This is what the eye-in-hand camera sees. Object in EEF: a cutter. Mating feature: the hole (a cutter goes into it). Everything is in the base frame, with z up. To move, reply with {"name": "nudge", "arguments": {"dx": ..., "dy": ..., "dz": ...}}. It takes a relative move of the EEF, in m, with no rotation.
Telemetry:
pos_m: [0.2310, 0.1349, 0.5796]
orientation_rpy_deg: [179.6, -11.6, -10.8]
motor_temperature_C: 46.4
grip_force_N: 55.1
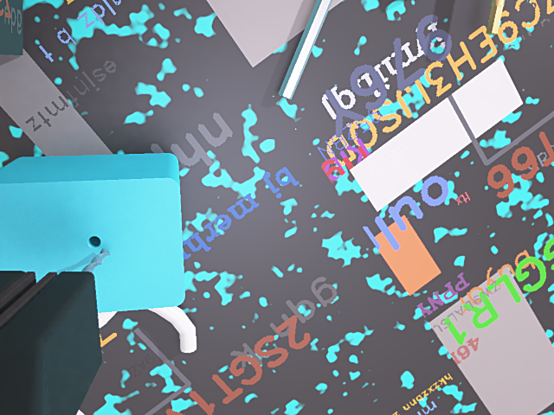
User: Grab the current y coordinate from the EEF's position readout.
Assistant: 0.1349 m
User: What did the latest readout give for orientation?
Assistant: [179.6, -11.6, -10.8]
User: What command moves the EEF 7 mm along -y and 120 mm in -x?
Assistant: {"name": "nudge", "arguments": {"dx": -0.1200, "dy": -0.0070, "dz": 0.0000}}
